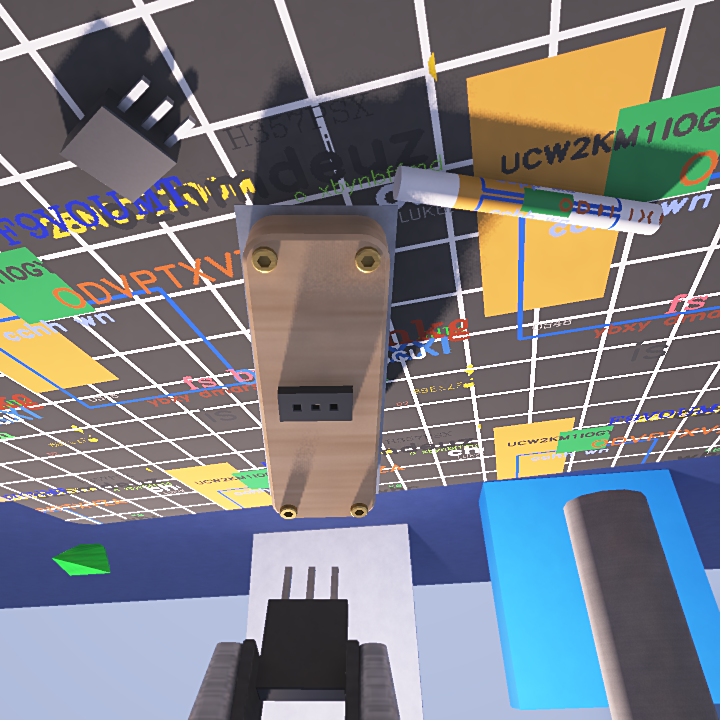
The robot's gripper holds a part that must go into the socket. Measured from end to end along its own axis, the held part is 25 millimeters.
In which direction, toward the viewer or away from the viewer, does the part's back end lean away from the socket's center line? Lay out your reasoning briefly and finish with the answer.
If it were straight, the part would be seen about 59° from end-on
It's seen about 60° from end-on
Its back end leans 60 - 59 = 1° away from the viewer, so its tip points toward the viewer
Answer: Away

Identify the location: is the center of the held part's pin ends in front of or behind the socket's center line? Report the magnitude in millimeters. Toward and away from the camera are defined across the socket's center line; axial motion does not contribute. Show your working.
Tip at (312, 568), socket at (315, 407)
Gap along the axis ≈ 44.0 mm
Pushed straight in, it lands at (316, 427)
Its miss has a component of 19.8 px away from the viewer
Scale that way ≈ 2.61 px/mm
Offset = 19.8 / 2.61 = 7.6 mm
Answer: Behind, 7.6 mm

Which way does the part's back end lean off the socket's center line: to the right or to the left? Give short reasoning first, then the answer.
Tip at (312, 568)
20 mm back along its center line: (304, 666)
If it were straight, that would be at (309, 665)
The difference has a component of 5.0 px to the left
At about 5.3 px/mm, that's 5.0 / 5.3 = 0.9 mm
Its back end leans asin(0.9 / 20) = 3° that way, so its tip points to the right
Answer: Left

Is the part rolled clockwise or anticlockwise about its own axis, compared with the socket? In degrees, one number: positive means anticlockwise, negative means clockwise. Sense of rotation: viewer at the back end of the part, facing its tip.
+1

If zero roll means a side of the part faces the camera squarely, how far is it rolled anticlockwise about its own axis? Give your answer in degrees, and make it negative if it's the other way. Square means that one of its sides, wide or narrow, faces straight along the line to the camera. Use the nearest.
+6
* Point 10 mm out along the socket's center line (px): (314, 433)
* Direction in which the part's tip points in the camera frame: [0.00, -0.62, 0.78]
